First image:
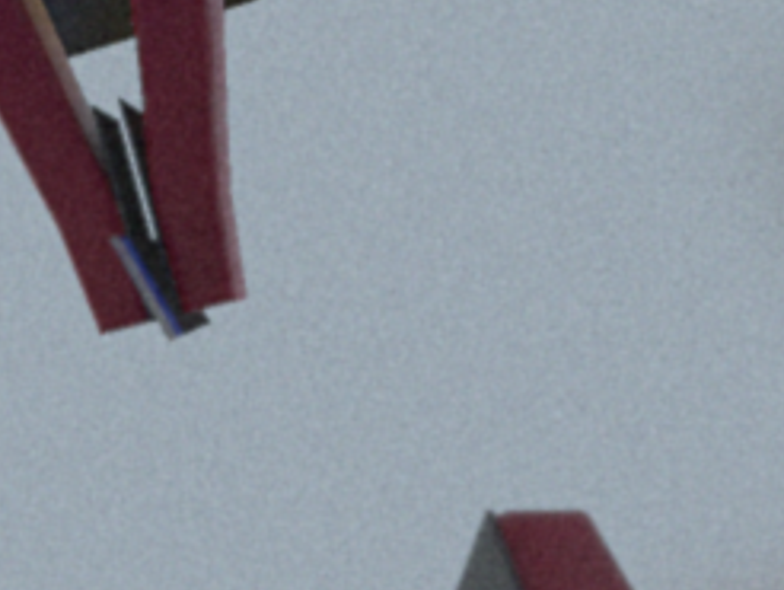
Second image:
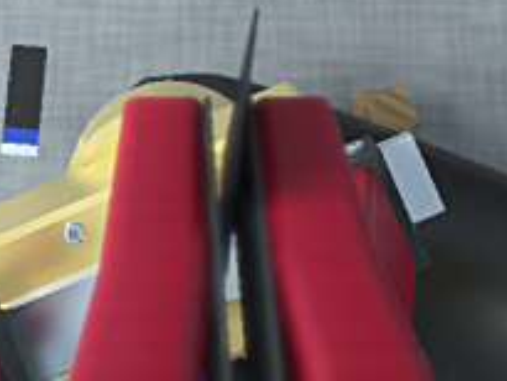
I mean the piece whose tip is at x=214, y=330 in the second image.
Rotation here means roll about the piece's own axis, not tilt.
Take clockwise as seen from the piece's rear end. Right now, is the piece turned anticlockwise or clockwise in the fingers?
clockwise

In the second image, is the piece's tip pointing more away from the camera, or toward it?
away
